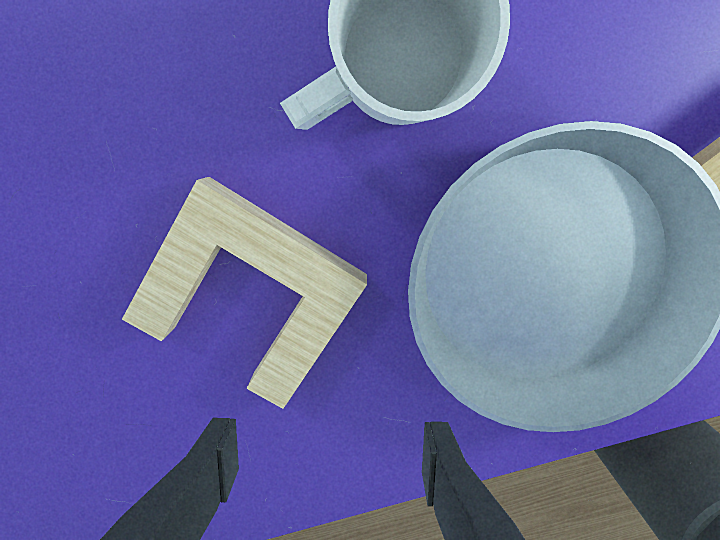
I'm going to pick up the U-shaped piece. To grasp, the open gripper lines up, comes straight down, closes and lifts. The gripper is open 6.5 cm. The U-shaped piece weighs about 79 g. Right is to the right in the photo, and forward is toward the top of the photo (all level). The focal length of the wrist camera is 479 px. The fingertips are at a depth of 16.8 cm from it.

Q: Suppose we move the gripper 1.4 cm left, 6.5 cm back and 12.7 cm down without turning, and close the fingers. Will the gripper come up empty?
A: Yes.
